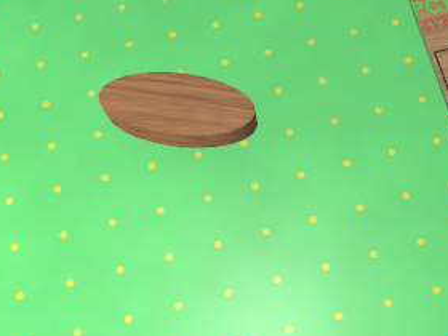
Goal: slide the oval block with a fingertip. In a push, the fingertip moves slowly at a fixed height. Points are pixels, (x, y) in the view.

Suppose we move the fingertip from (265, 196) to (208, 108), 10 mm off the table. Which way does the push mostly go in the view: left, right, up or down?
up

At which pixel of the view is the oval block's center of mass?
(179, 109)

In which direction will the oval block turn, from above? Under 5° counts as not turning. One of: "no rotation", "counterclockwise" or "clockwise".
counterclockwise
